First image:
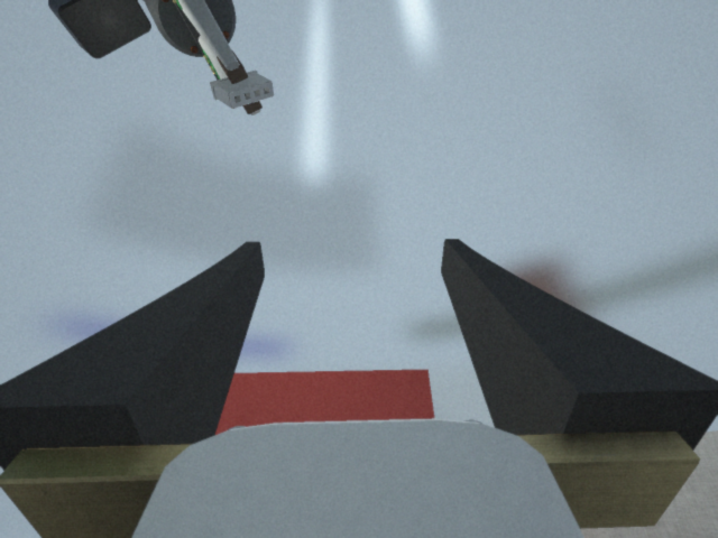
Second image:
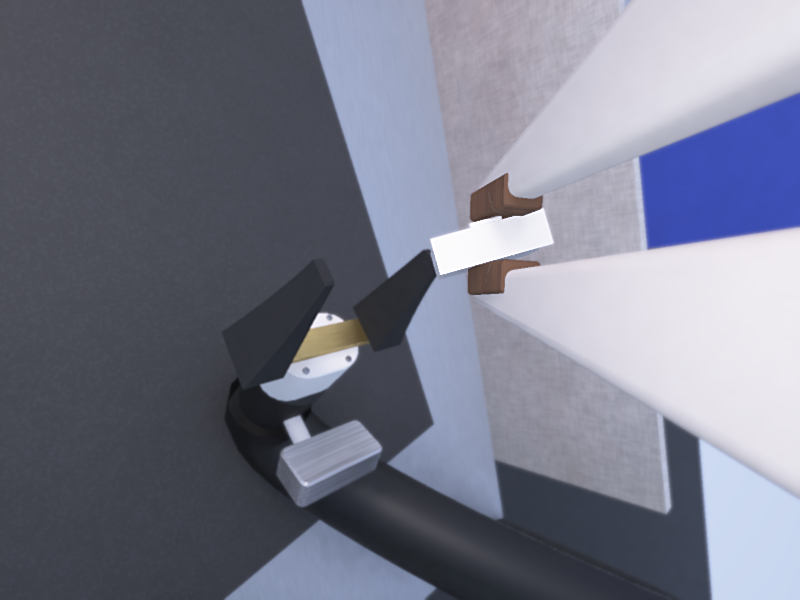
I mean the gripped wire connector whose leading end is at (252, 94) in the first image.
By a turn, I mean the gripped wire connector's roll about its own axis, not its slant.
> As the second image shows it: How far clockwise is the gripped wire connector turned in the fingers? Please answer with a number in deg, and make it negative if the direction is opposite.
-17
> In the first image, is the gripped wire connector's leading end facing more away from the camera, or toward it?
toward
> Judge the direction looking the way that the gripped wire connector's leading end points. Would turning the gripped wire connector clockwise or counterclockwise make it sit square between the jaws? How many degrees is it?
17 deg clockwise
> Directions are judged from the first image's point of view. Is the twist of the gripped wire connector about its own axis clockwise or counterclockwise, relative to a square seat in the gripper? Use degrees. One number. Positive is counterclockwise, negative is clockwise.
-17
